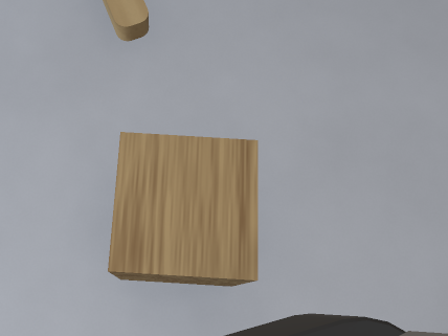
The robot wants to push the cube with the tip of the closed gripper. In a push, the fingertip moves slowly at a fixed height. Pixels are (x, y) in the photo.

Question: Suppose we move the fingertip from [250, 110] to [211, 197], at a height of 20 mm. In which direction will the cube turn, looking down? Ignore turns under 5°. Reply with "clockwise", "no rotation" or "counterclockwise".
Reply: clockwise
